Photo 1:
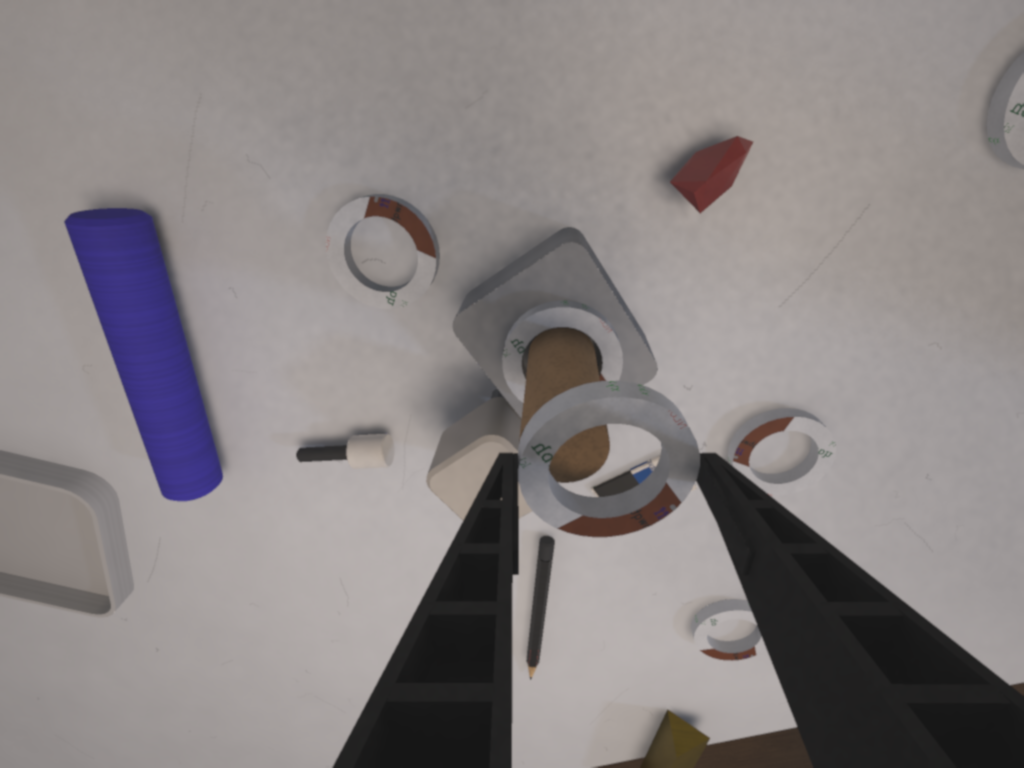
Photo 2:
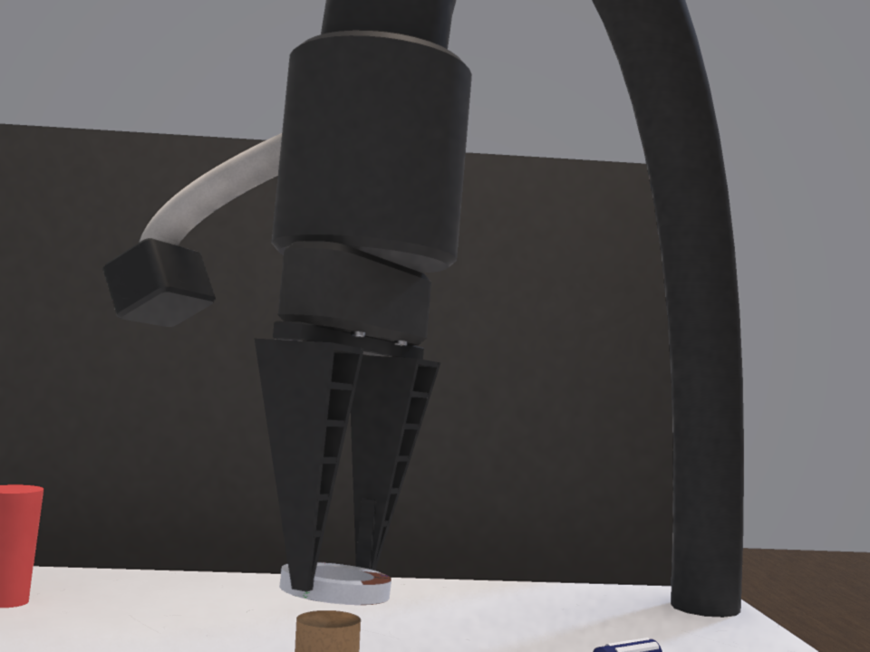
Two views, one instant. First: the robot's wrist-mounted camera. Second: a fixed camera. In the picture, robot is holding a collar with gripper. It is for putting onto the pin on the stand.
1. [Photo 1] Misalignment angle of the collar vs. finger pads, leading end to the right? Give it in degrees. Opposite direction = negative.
-1

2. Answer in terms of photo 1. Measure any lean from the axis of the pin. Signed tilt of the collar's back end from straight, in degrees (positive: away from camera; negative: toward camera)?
+3°

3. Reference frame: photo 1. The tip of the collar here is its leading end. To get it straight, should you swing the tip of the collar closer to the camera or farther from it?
farther

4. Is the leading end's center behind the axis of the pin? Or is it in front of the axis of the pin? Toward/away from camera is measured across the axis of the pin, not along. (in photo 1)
In front

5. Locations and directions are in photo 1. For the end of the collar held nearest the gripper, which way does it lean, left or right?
right

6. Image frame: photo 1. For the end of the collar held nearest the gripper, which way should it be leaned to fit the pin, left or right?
left
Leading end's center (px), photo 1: [603, 454]
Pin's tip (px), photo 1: [564, 447]
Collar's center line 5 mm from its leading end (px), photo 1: [606, 467]
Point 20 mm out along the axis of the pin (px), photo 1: [565, 500]
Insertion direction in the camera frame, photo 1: [0.08, -0.47, 0.88]
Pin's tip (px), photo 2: [328, 618]
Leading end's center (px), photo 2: [334, 592]
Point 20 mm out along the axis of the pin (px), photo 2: [331, 562]
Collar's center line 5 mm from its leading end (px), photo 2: [336, 578]
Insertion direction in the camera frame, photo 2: [-0.05, 1.00, -0.02]
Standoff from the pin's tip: 7 mm
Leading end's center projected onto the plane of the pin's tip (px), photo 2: [333, 611]
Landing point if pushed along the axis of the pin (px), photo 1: [600, 437]
